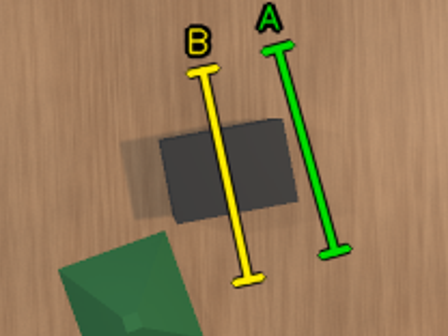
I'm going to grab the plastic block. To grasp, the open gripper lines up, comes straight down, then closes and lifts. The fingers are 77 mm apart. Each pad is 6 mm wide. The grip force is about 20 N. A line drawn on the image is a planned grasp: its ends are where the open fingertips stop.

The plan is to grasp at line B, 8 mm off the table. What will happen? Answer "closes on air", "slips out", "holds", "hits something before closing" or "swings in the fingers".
holds
